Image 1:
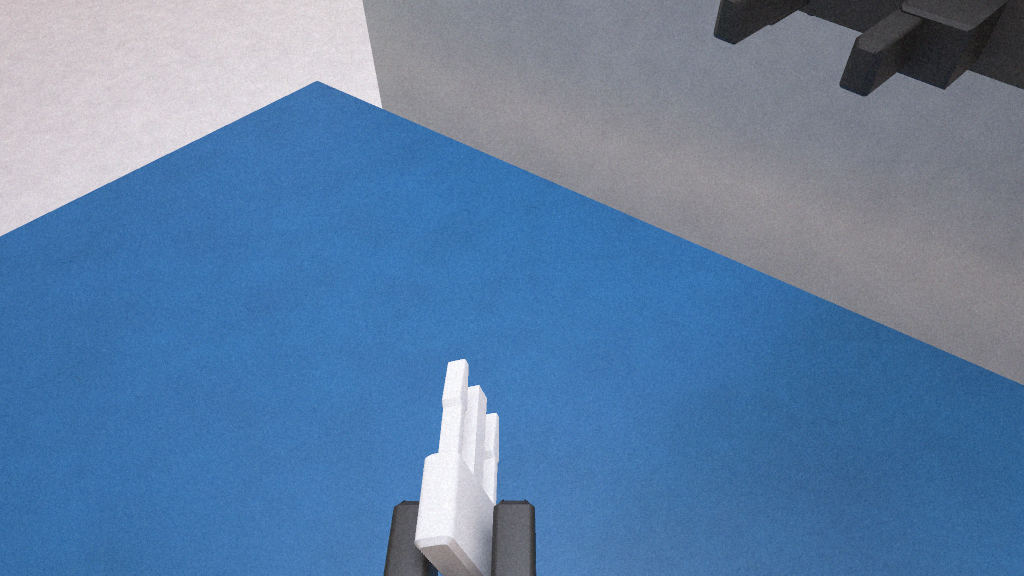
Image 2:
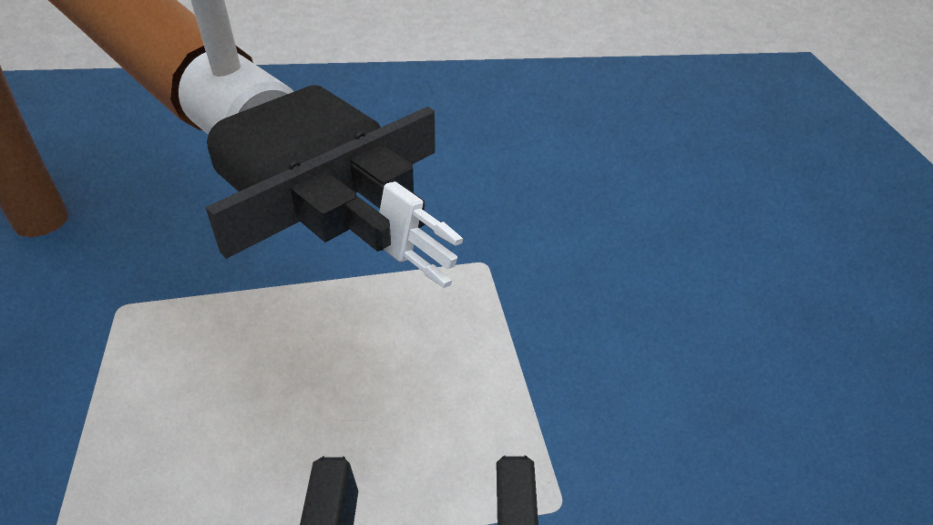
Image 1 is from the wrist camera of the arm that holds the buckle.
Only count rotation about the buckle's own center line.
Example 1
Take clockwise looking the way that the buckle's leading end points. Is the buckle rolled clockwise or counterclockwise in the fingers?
Counterclockwise

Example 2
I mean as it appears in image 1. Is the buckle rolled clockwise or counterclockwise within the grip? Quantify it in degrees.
Counterclockwise, 16°
